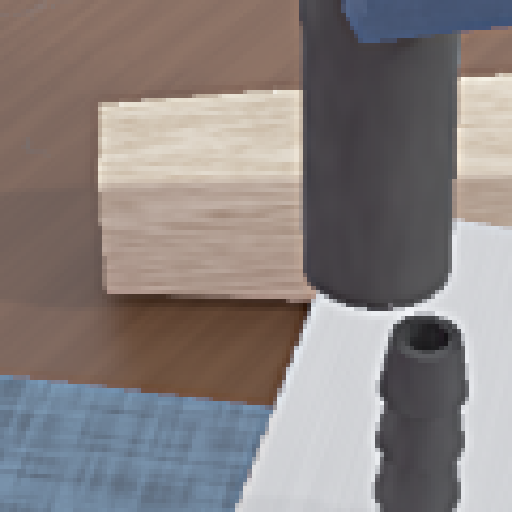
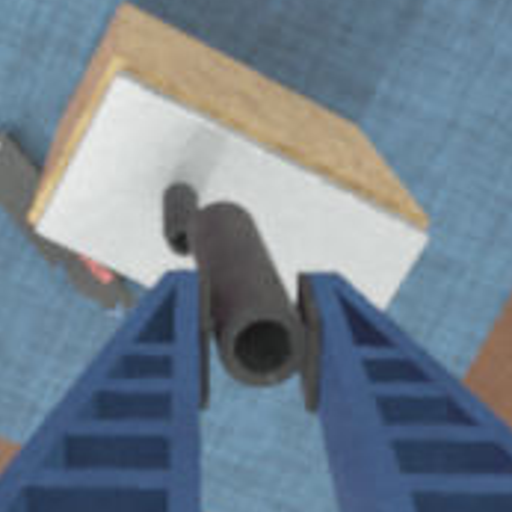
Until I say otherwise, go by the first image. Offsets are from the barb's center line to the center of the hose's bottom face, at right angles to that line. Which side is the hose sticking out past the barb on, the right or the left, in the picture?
left
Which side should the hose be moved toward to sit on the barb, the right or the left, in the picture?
right
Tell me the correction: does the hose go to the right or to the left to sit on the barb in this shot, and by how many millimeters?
To the right, 3.6 millimeters
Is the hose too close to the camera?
No.
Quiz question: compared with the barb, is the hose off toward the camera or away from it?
Away from it
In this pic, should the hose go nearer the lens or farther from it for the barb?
Nearer
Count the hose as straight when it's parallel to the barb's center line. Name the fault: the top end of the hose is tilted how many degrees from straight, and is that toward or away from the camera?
3 degrees away from the camera
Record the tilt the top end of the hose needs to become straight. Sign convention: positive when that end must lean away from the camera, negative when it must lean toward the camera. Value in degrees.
-3°
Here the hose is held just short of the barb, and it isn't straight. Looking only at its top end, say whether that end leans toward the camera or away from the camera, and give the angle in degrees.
Away from the camera, 3°
